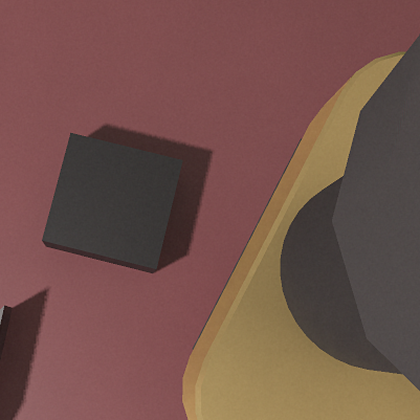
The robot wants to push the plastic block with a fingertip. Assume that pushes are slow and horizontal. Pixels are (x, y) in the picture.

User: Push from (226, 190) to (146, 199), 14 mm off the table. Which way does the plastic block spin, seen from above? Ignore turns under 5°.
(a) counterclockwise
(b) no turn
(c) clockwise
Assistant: b

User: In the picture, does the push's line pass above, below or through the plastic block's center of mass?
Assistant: Through it

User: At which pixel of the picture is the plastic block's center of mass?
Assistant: (112, 204)

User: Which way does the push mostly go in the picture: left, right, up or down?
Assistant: left
